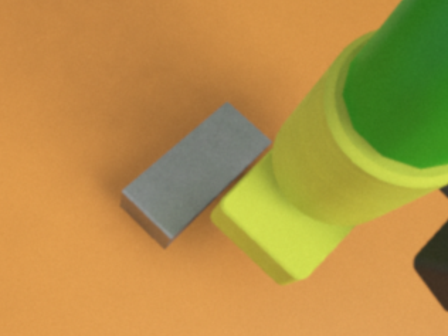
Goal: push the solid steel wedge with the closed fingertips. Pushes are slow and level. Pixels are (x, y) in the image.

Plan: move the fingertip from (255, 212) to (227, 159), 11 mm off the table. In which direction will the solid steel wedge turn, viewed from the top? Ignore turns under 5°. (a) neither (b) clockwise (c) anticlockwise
c
